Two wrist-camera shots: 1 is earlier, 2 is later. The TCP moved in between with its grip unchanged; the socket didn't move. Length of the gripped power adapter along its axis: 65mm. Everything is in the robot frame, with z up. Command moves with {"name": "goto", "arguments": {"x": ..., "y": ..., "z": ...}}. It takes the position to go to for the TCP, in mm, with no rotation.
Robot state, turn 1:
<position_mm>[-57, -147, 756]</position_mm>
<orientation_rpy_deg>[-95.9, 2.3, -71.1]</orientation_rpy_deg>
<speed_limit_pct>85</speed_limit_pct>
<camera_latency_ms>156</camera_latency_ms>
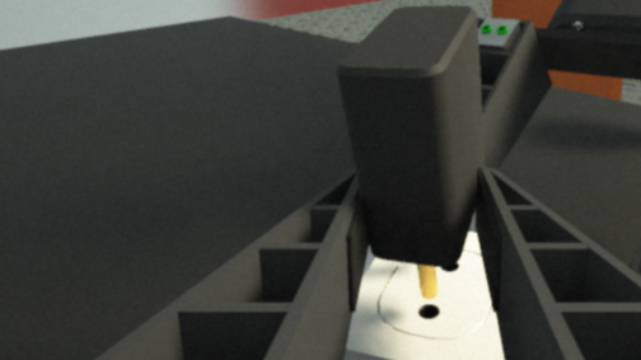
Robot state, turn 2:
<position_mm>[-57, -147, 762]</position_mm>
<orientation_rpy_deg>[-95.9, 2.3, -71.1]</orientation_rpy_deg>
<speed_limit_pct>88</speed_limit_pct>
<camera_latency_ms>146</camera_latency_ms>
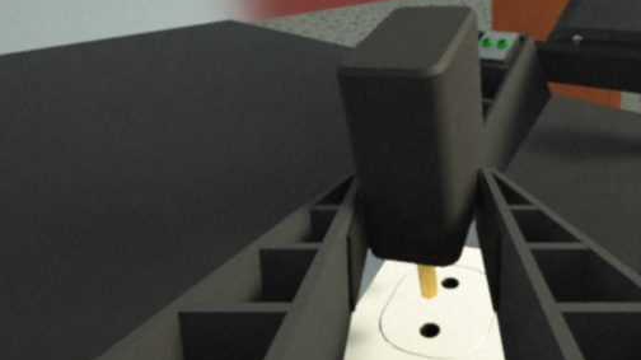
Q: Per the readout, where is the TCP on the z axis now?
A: 762 mm

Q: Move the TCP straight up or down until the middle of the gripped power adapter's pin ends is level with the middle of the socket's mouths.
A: {"name": "goto", "arguments": {"x": -57, "y": -147, "z": 749}}

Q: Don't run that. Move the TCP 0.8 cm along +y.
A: {"name": "goto", "arguments": {"x": -57, "y": -139, "z": 762}}
